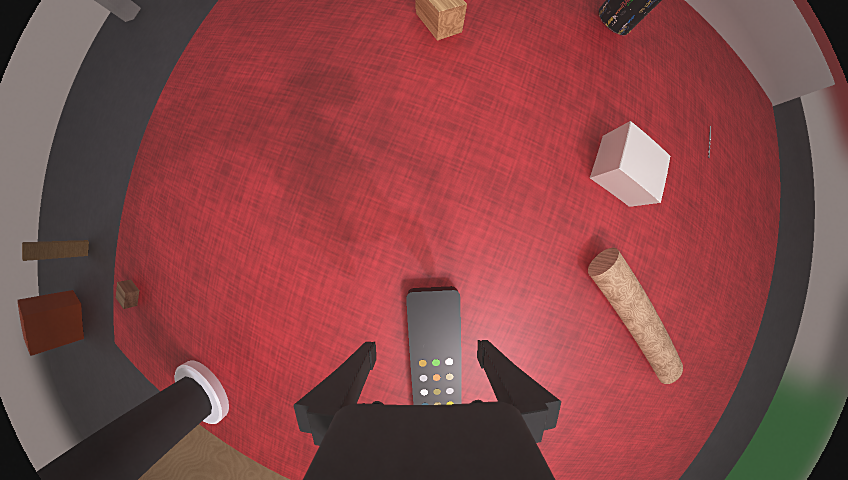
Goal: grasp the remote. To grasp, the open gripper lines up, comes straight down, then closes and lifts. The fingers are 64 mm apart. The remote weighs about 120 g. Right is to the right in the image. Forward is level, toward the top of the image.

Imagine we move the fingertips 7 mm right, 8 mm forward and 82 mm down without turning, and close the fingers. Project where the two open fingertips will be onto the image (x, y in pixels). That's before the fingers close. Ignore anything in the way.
(398, 305) and (469, 304)

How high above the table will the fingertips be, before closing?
5 mm

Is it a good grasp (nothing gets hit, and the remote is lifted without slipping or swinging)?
Yes.

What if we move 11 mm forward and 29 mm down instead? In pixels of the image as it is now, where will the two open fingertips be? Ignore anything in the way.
(382, 320) and (470, 319)

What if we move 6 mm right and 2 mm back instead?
(386, 353) and (486, 350)

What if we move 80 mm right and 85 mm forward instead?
(505, 214) and (593, 216)

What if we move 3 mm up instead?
(375, 352) and (478, 351)

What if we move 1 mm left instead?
(373, 350) and (475, 349)

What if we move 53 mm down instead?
(386, 324) and (465, 323)

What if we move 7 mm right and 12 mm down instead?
(389, 344) and (484, 341)

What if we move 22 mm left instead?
(343, 348) and (443, 350)
